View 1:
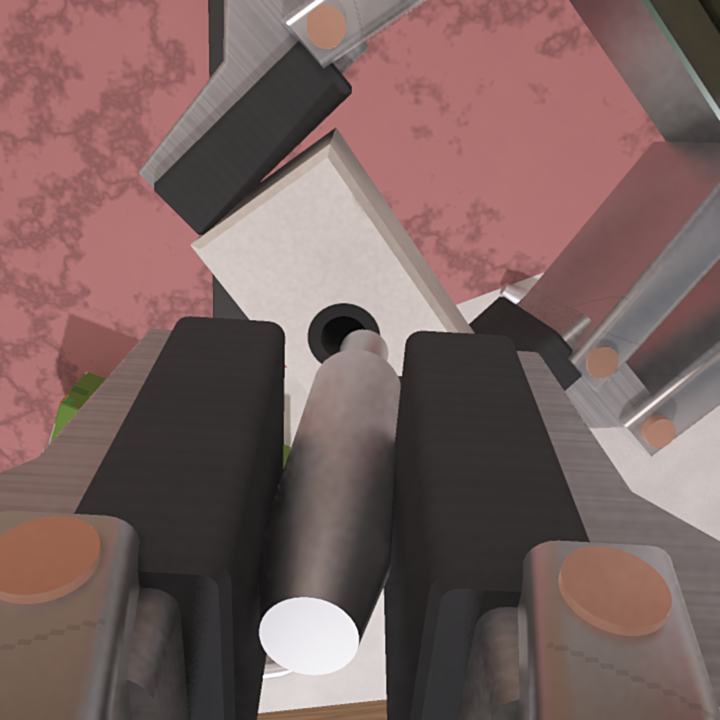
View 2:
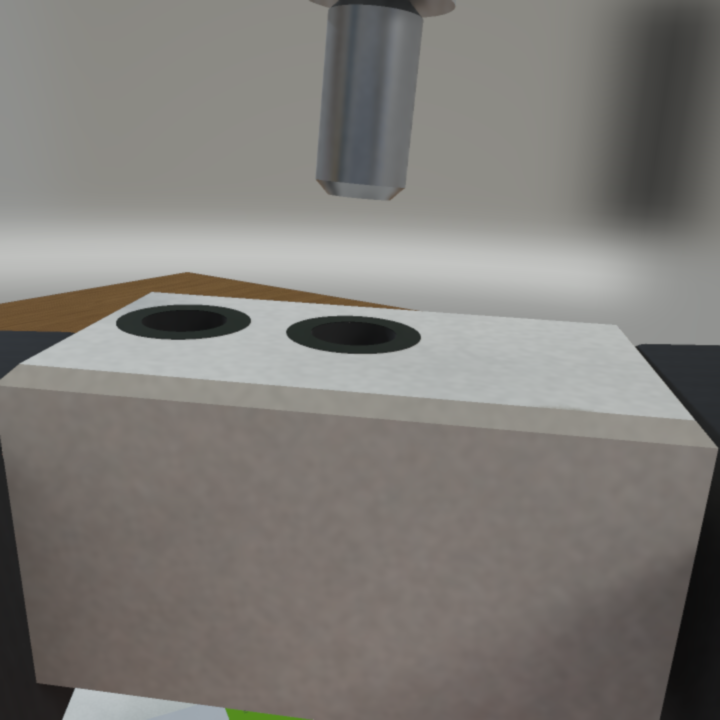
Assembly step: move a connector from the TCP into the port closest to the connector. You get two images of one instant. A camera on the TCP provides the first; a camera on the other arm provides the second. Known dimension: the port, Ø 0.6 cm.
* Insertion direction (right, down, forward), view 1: [0.00, -0.39, 0.92]
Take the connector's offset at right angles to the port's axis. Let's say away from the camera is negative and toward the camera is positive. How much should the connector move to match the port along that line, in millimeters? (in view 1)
-2 mm
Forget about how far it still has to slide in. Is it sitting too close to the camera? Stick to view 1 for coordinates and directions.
Yes
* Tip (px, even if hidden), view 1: (364, 349)
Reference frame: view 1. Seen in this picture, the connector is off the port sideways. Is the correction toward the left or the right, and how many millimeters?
Toward the left, 3 mm
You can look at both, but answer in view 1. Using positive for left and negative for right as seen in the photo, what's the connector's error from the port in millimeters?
-3 mm
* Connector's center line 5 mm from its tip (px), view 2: (367, 111)
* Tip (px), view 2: (359, 197)
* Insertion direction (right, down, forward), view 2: [-0.04, 0.95, 0.31]
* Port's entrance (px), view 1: (343, 337)
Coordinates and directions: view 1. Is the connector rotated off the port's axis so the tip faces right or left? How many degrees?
Right, 4°
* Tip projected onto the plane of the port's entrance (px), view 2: (353, 348)
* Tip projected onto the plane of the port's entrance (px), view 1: (364, 320)
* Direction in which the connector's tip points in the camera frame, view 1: [0.08, -0.39, 0.92]
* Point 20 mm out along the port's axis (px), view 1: (339, 408)
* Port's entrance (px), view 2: (353, 333)
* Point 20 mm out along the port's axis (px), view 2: (366, 19)
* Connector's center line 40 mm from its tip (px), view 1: (318, 585)
